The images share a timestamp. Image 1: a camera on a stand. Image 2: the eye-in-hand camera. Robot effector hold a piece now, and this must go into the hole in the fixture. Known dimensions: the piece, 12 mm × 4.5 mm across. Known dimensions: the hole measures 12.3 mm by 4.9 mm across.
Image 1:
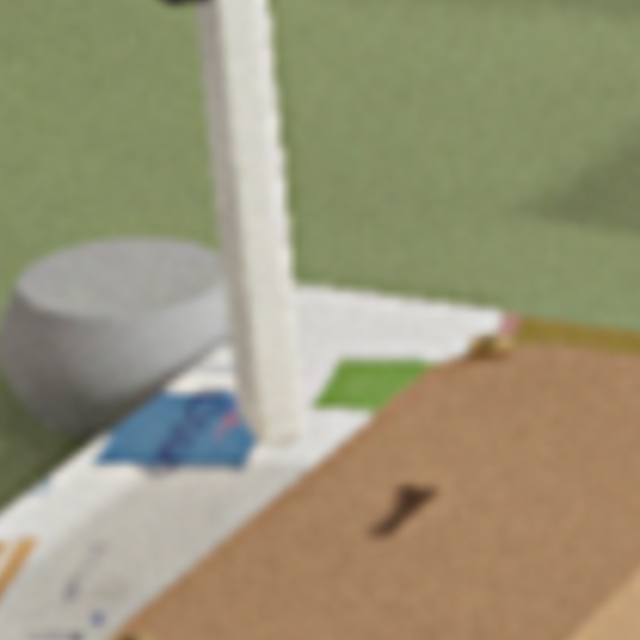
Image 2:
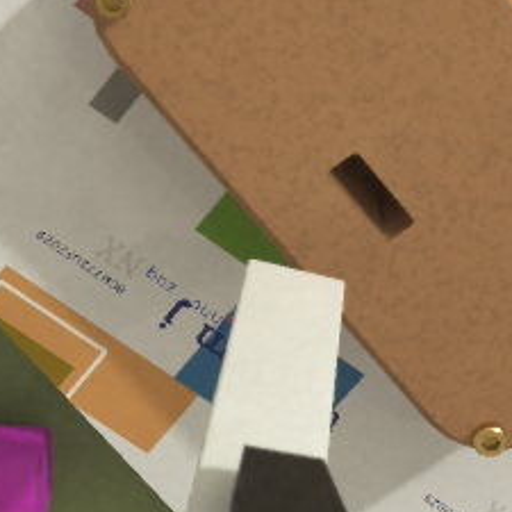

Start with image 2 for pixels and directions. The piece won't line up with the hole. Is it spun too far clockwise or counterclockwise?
It's spun 40° too far counterclockwise.
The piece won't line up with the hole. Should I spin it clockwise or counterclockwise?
Spin it 40° clockwise.
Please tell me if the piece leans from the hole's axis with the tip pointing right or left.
right
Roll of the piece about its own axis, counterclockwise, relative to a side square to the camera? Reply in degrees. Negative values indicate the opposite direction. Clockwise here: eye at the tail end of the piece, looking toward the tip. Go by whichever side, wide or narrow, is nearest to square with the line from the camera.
-3
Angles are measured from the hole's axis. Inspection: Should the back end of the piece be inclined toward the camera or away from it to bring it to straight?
The back end should be inclined 2° away from the camera.
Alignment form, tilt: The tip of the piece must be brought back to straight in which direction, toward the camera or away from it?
The tip must be brought back 2° toward the camera.
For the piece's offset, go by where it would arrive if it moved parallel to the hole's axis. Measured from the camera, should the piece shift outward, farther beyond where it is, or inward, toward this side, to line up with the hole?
Inward
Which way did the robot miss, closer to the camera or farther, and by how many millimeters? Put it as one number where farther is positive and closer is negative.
+7.3 mm
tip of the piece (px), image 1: [271, 427]
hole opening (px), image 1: [391, 511]
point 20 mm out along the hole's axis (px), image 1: [377, 313]
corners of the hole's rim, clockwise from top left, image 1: [340, 532], [397, 483], [441, 490], [385, 539]
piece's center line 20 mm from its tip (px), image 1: [251, 222]
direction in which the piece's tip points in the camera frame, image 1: [0.05, 0.88, 0.47]
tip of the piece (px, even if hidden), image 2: [293, 284]
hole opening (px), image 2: [370, 198]
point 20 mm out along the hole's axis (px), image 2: [381, 281]
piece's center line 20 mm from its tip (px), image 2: [277, 376]
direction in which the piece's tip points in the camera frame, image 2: [0.10, -0.25, 0.96]
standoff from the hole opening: 7.0 mm
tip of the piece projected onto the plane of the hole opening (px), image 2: [293, 255]
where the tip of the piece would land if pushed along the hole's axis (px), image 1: [277, 495]
